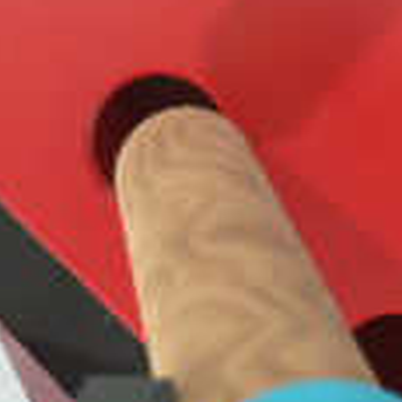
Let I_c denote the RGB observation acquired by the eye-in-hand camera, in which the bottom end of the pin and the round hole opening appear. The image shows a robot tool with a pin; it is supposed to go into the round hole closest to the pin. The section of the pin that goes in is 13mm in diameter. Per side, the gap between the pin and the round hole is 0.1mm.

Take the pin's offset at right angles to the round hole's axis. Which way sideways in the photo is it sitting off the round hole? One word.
right
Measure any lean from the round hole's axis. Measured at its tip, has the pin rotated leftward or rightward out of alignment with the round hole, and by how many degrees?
Leftward, 9°
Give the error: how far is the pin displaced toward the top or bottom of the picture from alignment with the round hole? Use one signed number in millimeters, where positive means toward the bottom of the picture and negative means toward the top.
+2 mm
